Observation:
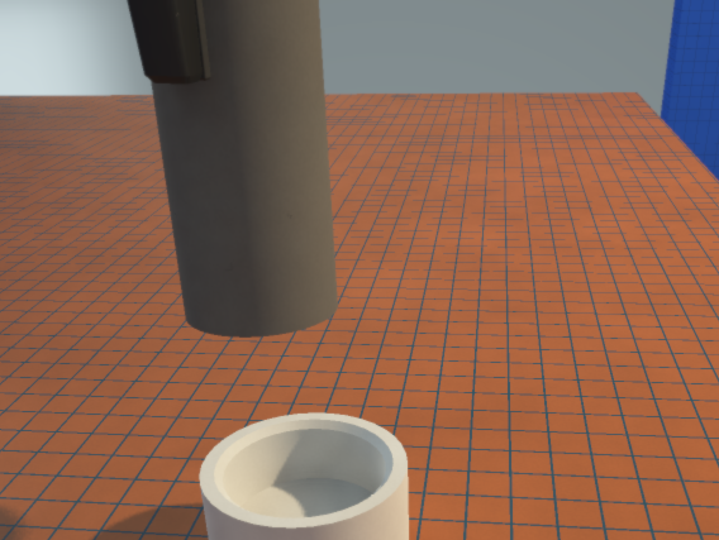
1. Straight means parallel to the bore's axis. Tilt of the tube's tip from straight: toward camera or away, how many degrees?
Toward, 3°
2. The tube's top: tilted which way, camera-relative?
Away from the camera.
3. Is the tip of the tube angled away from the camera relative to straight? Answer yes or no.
no
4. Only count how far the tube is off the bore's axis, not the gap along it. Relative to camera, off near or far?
Far
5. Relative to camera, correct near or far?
Near
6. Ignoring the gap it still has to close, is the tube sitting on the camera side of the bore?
No
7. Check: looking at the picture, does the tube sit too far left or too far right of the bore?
Too far left
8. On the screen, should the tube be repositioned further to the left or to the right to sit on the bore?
It should be repositioned further to the right.
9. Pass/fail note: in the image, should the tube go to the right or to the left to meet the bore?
To the right
